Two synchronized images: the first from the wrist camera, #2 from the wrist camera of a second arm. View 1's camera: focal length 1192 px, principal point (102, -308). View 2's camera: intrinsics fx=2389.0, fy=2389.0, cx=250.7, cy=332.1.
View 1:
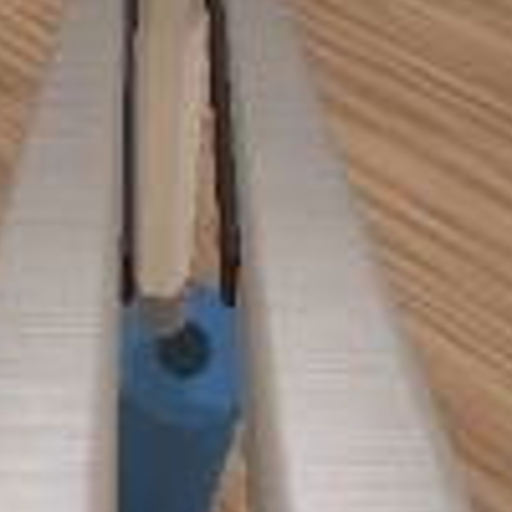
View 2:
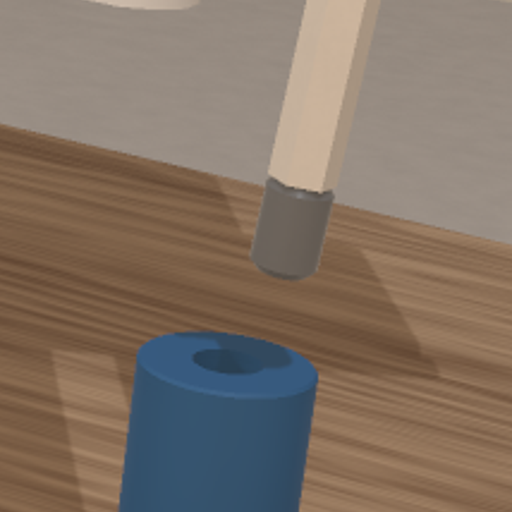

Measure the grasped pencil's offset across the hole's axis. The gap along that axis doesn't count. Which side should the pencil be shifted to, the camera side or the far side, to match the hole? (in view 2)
The camera side, 2 mm.
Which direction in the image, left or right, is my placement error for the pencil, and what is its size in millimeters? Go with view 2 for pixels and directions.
Right, 5 mm
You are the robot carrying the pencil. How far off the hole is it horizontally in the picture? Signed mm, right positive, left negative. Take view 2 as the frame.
+5 mm
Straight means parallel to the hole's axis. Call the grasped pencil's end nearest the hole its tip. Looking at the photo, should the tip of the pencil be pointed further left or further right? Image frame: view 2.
It should be pointed further right.
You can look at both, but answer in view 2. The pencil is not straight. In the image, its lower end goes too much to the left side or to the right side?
left
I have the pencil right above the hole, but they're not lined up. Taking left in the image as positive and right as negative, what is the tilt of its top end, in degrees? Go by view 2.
-5°
